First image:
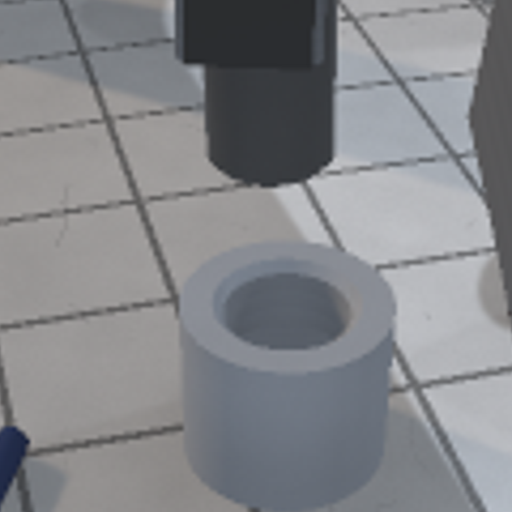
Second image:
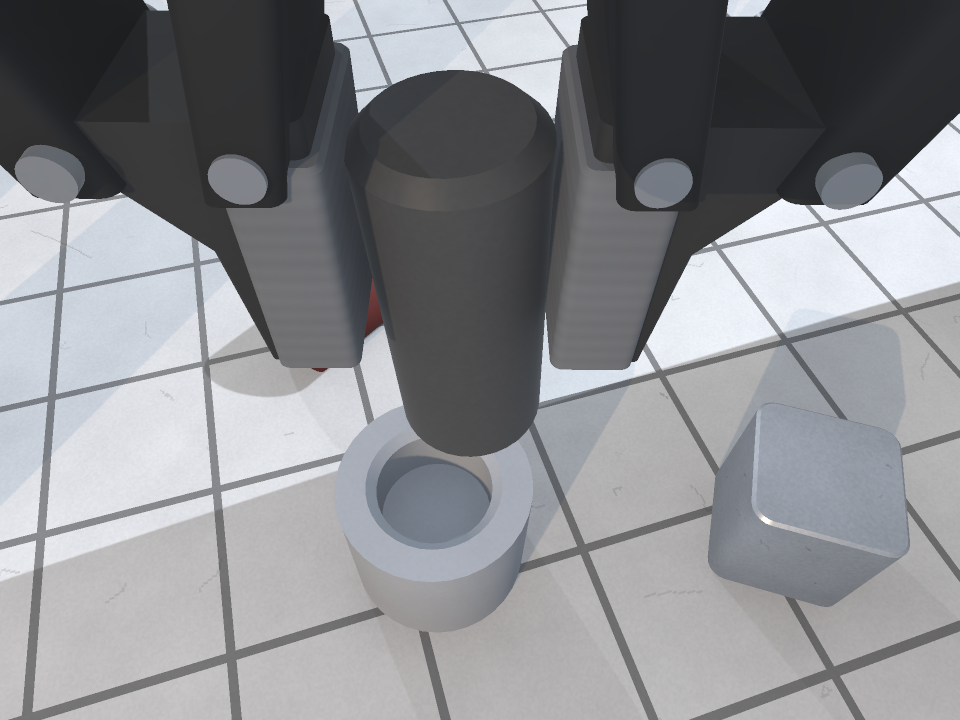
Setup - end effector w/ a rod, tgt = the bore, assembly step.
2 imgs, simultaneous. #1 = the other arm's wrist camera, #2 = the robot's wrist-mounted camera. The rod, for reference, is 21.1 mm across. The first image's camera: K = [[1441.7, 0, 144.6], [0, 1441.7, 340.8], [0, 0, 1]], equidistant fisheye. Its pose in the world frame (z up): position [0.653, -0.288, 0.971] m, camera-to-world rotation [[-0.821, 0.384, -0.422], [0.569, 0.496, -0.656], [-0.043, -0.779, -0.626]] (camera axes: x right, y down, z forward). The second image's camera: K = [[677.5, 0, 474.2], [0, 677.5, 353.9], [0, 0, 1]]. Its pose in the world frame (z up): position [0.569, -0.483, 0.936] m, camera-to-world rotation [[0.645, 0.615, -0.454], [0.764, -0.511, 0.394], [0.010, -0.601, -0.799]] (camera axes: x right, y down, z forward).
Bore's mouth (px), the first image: (287, 302)
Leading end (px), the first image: (270, 161)
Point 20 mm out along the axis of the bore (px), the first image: (289, 211)
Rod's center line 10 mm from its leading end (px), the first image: (270, 107)
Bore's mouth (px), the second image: (434, 483)
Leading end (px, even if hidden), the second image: (471, 402)
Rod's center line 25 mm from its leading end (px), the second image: (463, 299)
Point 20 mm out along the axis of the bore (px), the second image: (430, 432)
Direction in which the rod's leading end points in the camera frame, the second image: [0.04, 0.59, 0.81]
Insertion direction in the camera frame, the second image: [-0.01, 0.60, 0.80]
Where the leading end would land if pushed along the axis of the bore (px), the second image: (470, 497)
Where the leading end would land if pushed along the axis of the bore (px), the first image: (269, 327)
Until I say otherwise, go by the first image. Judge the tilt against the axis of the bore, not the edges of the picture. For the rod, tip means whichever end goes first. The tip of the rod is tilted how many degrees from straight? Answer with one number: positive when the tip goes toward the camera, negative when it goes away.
+3°
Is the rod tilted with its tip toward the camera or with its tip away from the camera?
It's tilted 3° with its tip toward the camera.
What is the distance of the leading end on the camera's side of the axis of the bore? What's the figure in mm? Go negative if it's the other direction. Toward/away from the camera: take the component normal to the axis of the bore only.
7.3
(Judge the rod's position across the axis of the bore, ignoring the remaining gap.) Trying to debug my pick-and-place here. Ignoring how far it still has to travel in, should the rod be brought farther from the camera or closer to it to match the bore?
Farther
